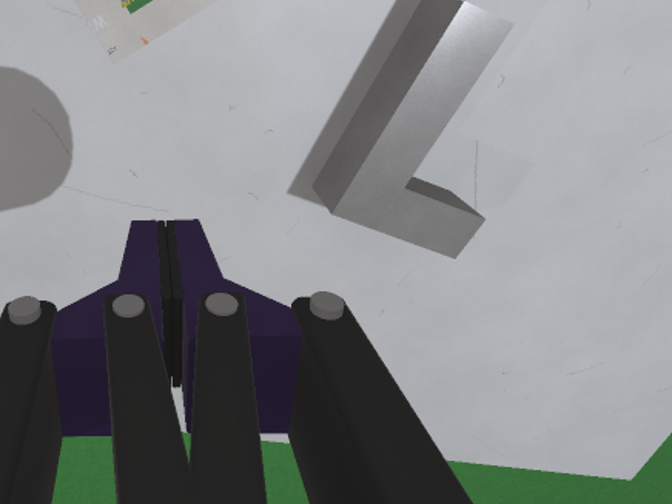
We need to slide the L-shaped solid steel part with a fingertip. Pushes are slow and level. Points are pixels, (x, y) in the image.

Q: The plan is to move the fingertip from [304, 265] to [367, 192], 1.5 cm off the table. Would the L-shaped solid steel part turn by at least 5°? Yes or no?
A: No
